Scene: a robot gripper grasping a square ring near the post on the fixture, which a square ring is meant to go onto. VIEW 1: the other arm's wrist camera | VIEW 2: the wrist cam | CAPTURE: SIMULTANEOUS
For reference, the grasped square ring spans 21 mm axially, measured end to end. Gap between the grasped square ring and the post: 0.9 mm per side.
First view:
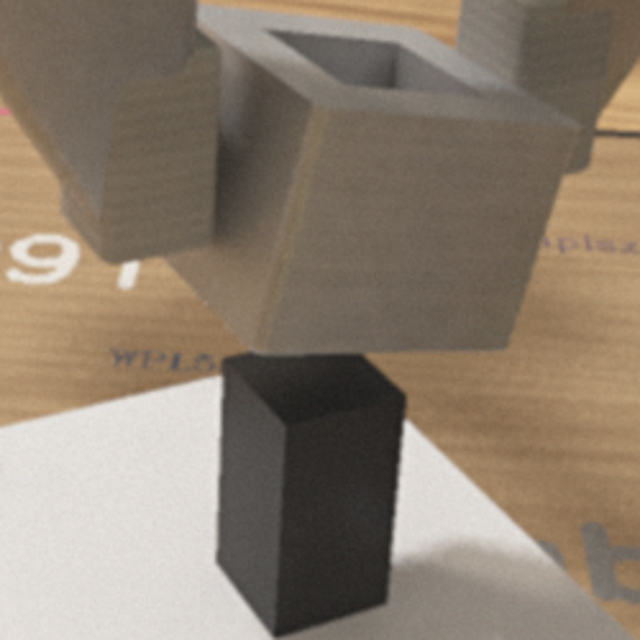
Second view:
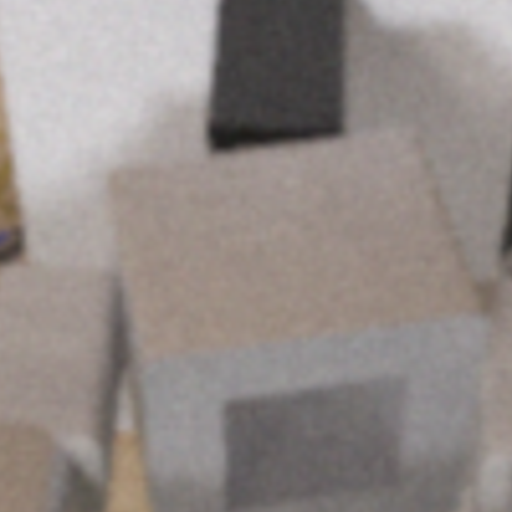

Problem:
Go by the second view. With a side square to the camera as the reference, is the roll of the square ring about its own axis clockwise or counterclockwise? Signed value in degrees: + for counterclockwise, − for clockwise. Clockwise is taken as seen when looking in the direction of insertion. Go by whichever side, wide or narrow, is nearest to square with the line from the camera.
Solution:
-10.5
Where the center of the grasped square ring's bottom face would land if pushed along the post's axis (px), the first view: (306, 378)
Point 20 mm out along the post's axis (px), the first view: (325, 180)
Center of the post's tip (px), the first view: (313, 376)
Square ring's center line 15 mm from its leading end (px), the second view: (298, 386)
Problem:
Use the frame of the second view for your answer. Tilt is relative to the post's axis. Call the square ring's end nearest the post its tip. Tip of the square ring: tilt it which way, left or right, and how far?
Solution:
12.9° to the right
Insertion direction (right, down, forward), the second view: [0.05, -0.71, 0.71]
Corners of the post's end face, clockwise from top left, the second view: (205, 125), (346, 128), (341, 227), (208, 223)
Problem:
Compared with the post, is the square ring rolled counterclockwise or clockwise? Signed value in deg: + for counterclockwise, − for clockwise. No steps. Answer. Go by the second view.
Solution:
0.0
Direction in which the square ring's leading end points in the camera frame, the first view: [-0.23, 0.91, 0.35]
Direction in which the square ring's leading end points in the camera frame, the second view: [-0.17, -0.69, 0.70]
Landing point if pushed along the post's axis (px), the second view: (267, 178)
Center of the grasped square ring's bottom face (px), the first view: (312, 284)
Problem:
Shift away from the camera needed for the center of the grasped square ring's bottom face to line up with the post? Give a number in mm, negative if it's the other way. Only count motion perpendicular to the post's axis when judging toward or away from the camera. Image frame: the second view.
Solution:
-0.1
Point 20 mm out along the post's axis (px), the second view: (268, 343)
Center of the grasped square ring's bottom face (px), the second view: (263, 255)
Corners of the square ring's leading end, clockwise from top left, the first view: (122, 220), (359, 228), (513, 352), (253, 356)
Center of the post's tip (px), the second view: (275, 177)
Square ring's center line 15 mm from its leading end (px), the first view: (355, 128)
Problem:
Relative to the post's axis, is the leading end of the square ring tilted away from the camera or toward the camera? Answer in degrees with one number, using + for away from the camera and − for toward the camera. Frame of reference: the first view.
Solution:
-6.9
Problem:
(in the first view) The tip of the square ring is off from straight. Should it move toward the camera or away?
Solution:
away
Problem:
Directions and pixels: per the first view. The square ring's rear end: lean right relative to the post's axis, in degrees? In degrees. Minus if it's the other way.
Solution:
+10.9
